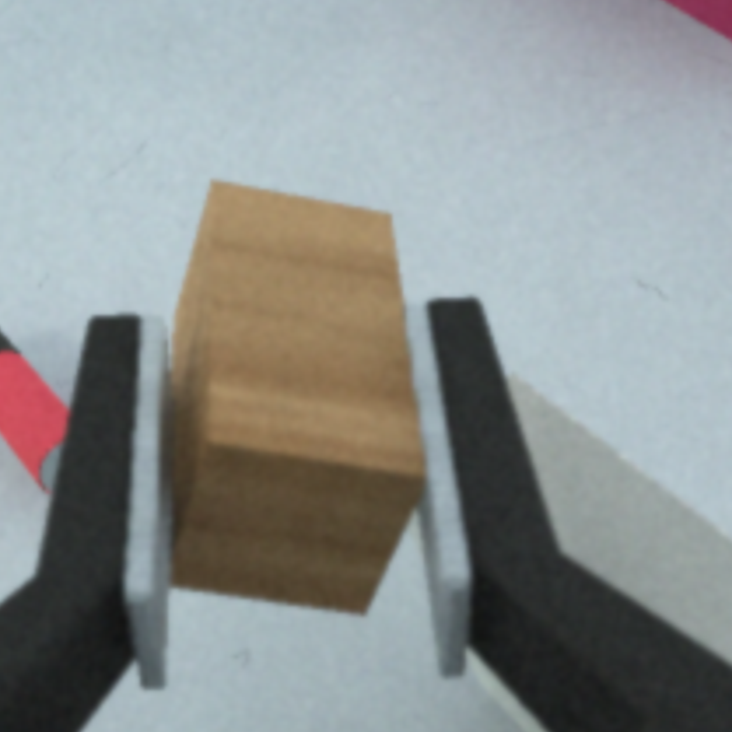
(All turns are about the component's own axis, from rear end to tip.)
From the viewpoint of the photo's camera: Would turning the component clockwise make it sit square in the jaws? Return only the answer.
No
